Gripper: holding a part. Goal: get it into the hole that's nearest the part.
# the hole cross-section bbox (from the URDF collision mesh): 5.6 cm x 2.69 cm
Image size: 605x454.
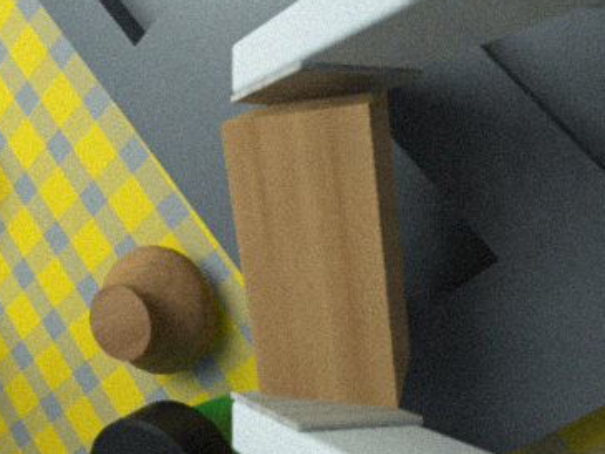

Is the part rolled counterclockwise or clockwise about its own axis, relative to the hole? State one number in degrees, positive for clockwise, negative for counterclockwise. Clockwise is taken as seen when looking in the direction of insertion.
37

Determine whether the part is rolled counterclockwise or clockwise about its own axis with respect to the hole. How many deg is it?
clockwise, 37°

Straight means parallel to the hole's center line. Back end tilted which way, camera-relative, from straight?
Toward the camera.

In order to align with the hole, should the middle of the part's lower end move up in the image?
yes

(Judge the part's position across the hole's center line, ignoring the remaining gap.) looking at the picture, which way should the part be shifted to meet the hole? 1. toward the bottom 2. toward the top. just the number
2

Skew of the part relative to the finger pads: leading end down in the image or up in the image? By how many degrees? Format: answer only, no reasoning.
up, 17°

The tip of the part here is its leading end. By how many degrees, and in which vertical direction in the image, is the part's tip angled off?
12° up

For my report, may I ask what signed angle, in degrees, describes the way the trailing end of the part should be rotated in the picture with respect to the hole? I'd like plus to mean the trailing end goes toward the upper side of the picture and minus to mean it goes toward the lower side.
+12°

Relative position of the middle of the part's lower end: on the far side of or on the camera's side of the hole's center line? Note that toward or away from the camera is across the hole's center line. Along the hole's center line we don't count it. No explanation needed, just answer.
far side

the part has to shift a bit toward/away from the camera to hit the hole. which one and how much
toward, 1.8 mm
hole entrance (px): [353, 193]
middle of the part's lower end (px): [333, 230]
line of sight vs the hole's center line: 20°
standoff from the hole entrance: 10.9 mm
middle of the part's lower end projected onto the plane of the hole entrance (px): [352, 224]
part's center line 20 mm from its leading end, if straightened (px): [291, 242]
